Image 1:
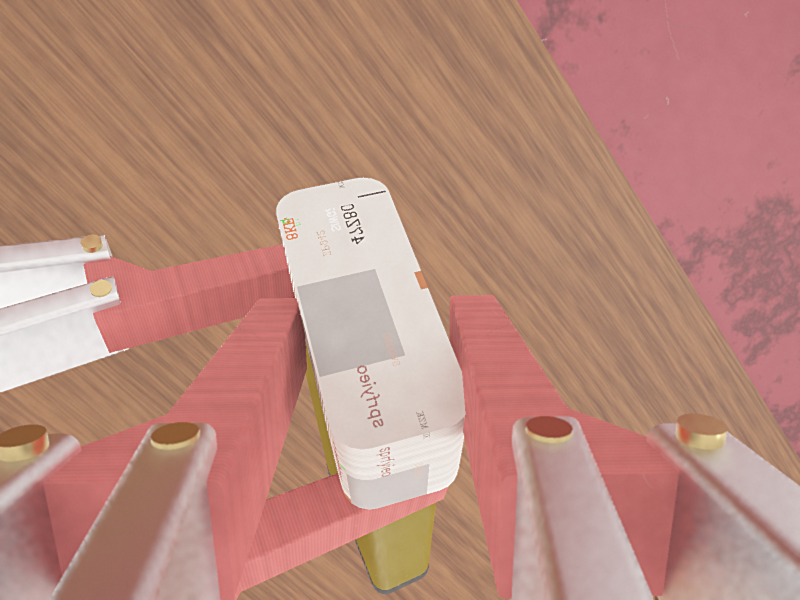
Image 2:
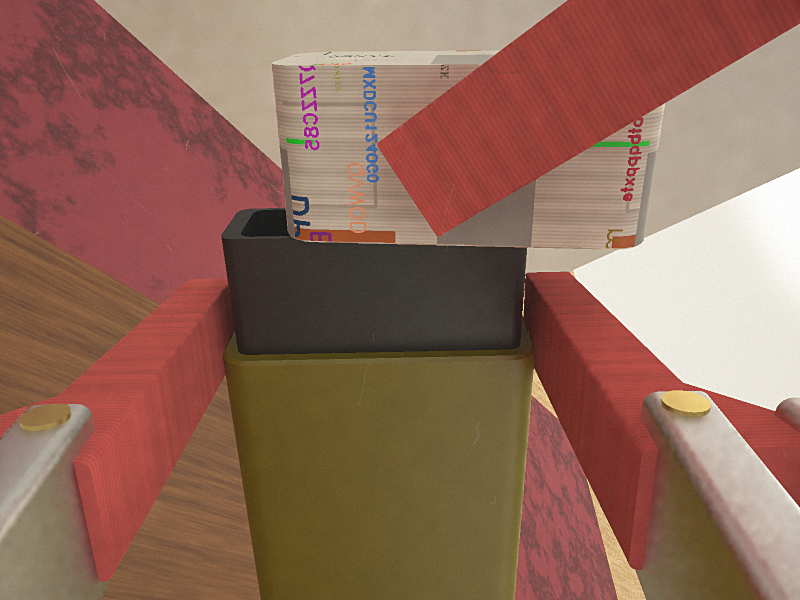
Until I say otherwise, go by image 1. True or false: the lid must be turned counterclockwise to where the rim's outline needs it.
True

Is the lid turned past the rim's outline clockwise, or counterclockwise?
clockwise

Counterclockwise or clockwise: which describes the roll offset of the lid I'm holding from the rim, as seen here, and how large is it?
Clockwise, 7°.

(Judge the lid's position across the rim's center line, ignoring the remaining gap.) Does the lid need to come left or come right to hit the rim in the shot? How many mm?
Left, 1.5 mm

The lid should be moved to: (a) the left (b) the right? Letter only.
a

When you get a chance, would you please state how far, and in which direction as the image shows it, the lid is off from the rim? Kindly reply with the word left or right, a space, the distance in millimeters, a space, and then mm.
right 1.5 mm

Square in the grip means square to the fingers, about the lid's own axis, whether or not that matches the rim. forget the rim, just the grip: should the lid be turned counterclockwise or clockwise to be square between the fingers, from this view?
clockwise

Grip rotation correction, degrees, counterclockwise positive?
-15°

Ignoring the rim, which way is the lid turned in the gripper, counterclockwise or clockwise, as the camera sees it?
It's turned counterclockwise in the gripper.

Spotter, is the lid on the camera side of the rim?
Yes

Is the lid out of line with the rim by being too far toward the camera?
Yes

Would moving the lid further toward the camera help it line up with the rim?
No
